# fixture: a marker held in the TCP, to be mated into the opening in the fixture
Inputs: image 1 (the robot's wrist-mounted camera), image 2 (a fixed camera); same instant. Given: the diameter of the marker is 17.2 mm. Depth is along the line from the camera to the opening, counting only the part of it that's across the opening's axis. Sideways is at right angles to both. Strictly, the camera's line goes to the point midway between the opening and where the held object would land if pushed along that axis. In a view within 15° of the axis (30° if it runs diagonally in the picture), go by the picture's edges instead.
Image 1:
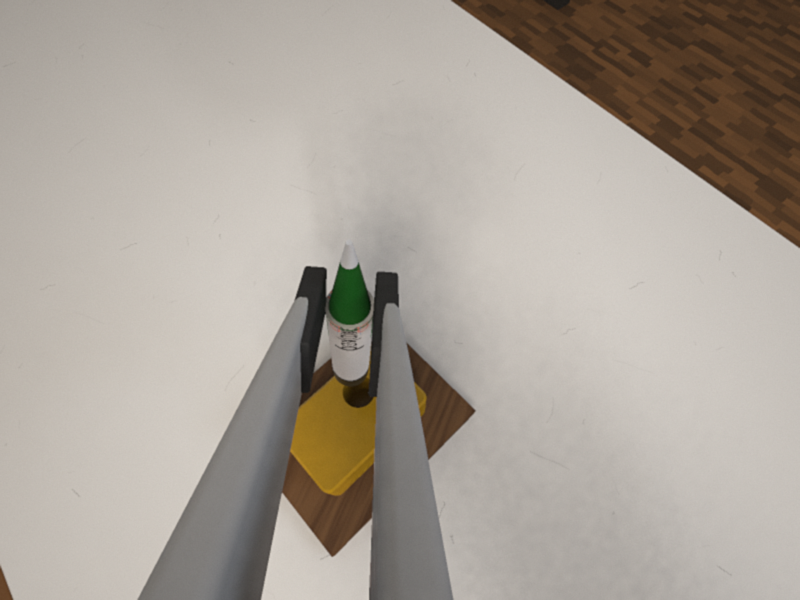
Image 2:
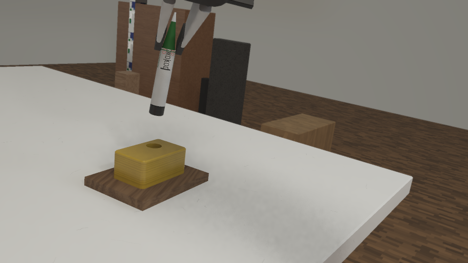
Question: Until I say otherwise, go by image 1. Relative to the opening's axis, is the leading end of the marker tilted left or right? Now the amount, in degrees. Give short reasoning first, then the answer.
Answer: Leading end at (350, 369)
50 mm back along its center line: (350, 333)
If it were straight, that would be at (335, 333)
The difference has a component of 13.3 px right
At about 2.54 px/mm, that's 13.3 / 2.54 = 5.2 mm
Its top leans asin(5.2 / 50) = 6° that way, so its leading end points left
Answer: left, 6°

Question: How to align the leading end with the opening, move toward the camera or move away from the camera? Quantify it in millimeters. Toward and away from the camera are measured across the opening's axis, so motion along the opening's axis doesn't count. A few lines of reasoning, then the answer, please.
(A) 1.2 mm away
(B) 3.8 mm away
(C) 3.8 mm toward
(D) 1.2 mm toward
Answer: Image 1: leading end at (350, 369), opening at (358, 391)
Image 2: leading end at (156, 114), opening at (153, 145)
Let g be the gap along the axis, d the offset away from image 1's camera, and s the offset to the right in image 1
s ≈ 0.6 mm
In image 1 it looks 11.2 mm out along the axis: 0.26 g + 0.97 d = 11.2
In image 2 it looks 37.2 mm out along the axis: 0.95 g + 0.27 d + 0.16 s = 37.2
Solving: g = 38.7 mm, d = 1.2 mm
Answer: D

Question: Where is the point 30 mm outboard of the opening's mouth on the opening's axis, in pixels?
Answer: (352, 377)

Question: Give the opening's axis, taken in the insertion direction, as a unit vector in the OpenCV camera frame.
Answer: [0.03, 0.42, 0.91]

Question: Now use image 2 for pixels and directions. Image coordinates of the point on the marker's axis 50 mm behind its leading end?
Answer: (163, 72)

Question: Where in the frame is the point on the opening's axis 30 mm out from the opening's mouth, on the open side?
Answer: (155, 121)

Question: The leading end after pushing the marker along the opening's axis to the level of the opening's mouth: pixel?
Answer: (153, 145)

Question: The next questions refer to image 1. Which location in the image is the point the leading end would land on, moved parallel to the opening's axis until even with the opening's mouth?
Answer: (358, 389)

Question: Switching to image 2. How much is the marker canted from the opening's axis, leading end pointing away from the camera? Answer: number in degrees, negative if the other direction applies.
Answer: -1

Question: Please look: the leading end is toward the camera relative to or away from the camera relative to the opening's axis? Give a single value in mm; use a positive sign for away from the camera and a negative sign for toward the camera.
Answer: 1.3
